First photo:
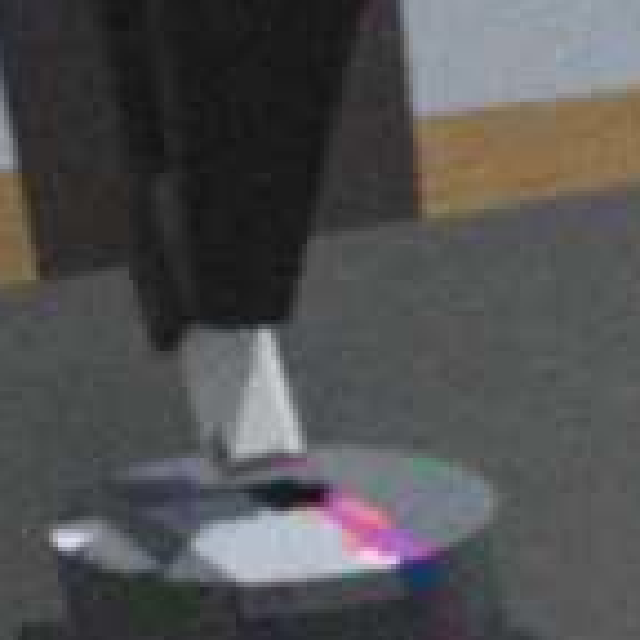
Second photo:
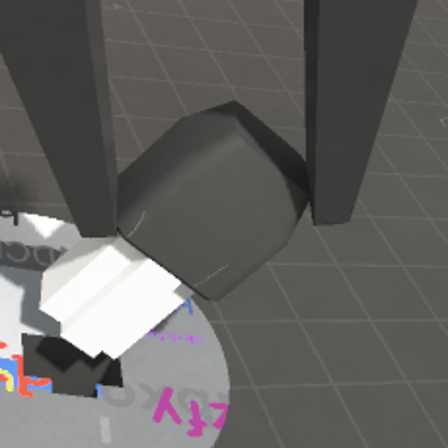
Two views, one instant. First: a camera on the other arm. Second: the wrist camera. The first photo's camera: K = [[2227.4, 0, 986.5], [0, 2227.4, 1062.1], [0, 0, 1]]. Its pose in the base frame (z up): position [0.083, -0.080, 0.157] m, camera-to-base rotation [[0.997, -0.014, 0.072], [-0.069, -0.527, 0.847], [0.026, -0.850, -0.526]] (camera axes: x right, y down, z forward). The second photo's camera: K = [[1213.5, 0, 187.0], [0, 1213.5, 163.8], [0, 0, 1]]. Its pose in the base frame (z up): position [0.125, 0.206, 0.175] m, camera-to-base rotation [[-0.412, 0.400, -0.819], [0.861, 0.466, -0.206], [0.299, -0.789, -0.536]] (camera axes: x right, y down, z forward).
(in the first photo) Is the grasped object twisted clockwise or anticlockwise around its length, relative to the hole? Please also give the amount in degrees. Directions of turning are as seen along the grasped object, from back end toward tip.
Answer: clockwise, 7 degrees

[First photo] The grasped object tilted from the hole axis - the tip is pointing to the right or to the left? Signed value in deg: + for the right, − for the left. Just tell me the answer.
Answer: +8

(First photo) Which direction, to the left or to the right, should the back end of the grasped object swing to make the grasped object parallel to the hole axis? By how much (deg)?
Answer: right, 8 degrees

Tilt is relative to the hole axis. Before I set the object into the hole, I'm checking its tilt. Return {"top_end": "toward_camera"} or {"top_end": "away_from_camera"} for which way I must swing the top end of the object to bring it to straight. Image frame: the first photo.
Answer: {"top_end": "toward_camera"}

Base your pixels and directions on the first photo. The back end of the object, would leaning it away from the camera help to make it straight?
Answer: No

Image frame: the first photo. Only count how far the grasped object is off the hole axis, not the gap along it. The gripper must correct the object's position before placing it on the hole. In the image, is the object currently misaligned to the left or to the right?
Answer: To the left

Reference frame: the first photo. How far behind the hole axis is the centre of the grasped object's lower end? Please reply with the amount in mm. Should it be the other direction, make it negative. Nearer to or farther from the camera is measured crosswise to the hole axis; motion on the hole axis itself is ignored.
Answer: -1

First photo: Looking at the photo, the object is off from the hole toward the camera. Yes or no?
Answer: Yes
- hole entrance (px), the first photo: (284, 495)
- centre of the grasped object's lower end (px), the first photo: (252, 465)
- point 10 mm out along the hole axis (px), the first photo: (271, 407)
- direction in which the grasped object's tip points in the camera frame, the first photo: [0.24, 0.96, 0.16]
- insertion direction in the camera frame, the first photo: [-0.03, 0.85, 0.53]
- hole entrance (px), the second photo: (72, 360)
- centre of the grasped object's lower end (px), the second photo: (77, 317)
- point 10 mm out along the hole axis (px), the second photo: (93, 298)
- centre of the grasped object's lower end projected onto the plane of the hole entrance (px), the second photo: (69, 340)
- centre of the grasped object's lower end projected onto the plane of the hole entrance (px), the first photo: (258, 500)

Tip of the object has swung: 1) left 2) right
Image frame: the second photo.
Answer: 1
